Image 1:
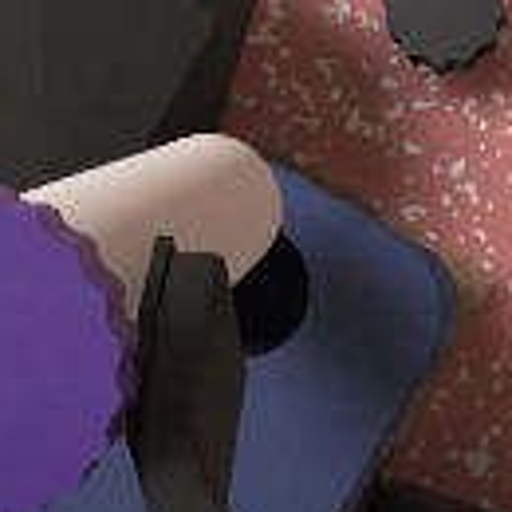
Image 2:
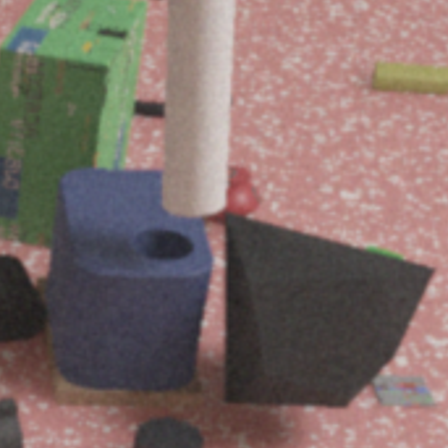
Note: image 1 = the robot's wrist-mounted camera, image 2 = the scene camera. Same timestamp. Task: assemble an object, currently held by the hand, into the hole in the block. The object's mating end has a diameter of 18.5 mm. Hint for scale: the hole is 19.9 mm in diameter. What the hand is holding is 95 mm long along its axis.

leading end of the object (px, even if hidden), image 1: (211,205)
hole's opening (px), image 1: (240,288)
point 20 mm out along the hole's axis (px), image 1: (211,289)
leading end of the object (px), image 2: (193,206)
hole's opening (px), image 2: (161,244)
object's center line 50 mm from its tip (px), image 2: (199,45)
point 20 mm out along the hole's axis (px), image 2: (171,188)
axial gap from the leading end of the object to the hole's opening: 18.6 mm
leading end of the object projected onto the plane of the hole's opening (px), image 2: (184,259)
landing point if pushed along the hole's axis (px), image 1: (238,211)
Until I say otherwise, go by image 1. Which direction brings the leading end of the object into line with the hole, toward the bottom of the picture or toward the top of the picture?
down
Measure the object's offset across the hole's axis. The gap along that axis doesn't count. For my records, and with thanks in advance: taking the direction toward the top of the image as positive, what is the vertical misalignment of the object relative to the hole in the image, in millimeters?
+10.8 mm
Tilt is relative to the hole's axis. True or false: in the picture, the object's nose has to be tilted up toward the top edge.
False
